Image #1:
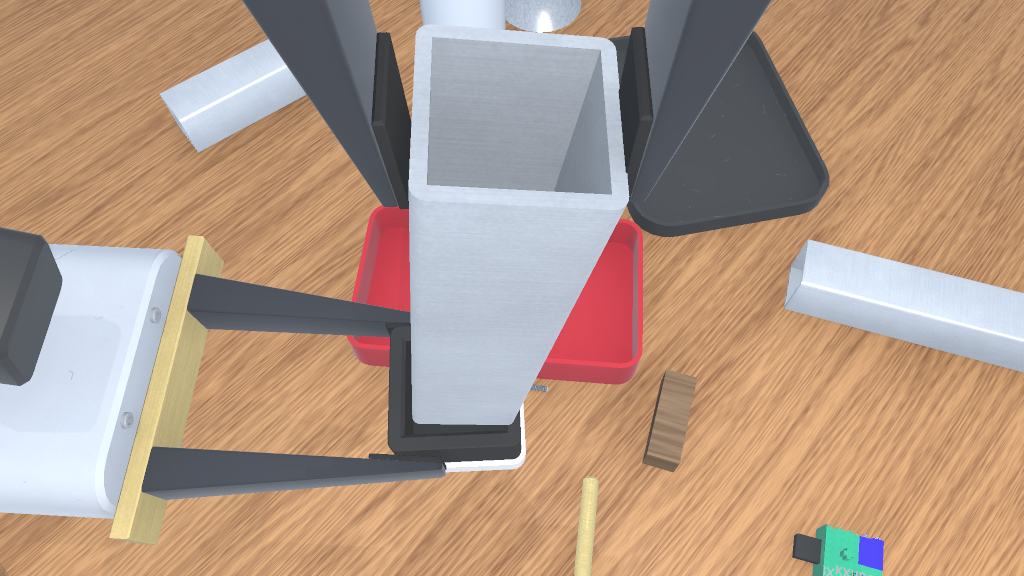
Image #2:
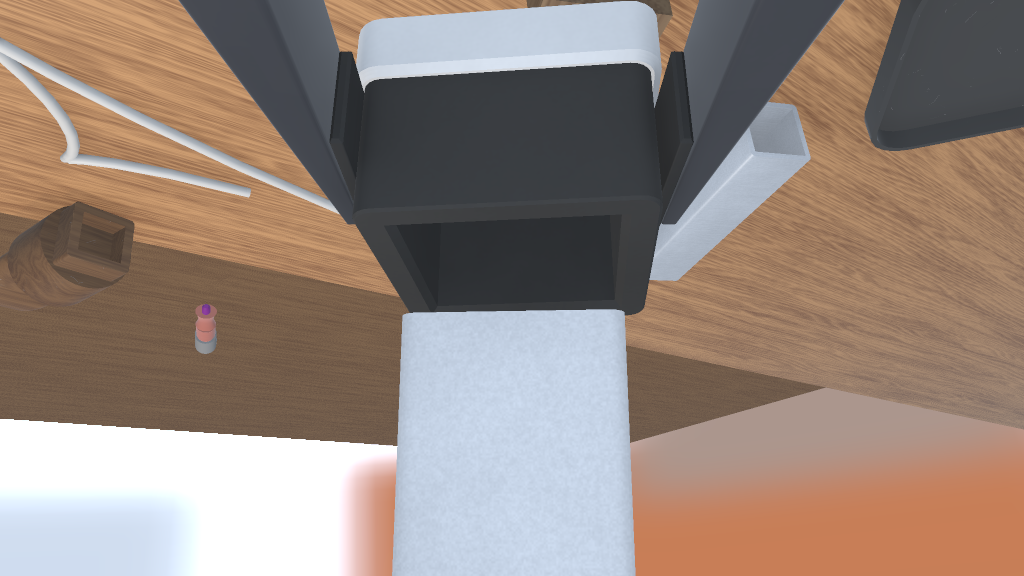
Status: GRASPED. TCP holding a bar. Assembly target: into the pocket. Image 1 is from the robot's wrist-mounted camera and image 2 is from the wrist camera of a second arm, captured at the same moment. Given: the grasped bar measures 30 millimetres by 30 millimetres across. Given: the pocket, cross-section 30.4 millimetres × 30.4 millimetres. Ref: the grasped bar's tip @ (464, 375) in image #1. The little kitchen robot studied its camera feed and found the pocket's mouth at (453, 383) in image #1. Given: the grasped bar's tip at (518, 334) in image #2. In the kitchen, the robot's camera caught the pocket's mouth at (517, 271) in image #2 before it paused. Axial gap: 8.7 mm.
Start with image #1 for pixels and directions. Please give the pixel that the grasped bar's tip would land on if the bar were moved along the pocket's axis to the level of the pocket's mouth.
(466, 383)
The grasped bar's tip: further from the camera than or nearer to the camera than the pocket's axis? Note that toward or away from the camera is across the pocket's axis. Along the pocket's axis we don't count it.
Nearer
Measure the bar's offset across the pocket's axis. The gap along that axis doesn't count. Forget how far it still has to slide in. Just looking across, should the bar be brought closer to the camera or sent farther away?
farther away
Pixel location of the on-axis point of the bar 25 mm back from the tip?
(469, 348)
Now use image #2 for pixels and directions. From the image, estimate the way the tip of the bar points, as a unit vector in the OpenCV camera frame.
[0.00, -0.97, 0.26]
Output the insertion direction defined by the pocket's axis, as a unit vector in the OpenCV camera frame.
[0.00, -0.92, 0.39]
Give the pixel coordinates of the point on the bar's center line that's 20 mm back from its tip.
(518, 470)
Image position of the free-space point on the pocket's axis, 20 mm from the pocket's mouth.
(517, 400)
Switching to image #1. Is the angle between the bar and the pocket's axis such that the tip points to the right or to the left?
Left
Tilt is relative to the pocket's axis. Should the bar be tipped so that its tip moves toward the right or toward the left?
Its tip should move toward the right.
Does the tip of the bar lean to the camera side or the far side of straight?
It leans to the far side, by 2°.
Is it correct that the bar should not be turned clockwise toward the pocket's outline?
Yes
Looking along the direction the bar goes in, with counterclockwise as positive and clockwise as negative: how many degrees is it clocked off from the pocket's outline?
-2°
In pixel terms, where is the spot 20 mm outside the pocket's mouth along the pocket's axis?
(447, 363)
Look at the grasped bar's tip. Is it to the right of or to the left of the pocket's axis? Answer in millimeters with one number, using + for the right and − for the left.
3.8
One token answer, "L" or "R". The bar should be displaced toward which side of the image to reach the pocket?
L
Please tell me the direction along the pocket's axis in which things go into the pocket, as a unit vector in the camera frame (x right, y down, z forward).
[0.01, 0.40, 0.92]
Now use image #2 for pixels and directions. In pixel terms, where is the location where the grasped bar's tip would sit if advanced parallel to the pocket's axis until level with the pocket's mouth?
(518, 282)
